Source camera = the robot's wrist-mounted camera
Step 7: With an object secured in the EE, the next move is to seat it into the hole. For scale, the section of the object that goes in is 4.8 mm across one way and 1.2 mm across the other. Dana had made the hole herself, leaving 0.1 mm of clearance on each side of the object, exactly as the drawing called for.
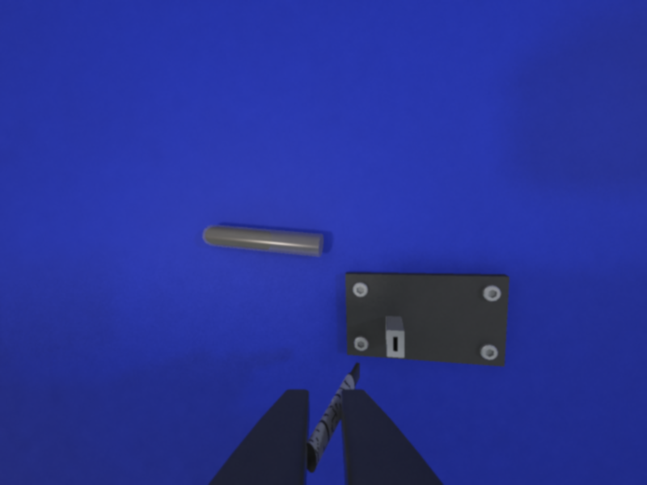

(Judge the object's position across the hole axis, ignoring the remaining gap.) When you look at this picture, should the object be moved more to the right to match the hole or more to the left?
right
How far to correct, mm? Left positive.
-11.4 mm
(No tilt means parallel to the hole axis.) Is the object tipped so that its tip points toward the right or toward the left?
Its tip points toward the right.
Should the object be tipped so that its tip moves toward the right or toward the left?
Its tip should move toward the left.
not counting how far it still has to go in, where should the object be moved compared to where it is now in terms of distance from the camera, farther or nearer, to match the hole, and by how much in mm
nearer, 4.7 mm
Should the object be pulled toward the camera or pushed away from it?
pulled
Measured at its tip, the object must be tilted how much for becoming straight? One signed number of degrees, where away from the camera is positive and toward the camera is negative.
+2°
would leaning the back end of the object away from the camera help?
no
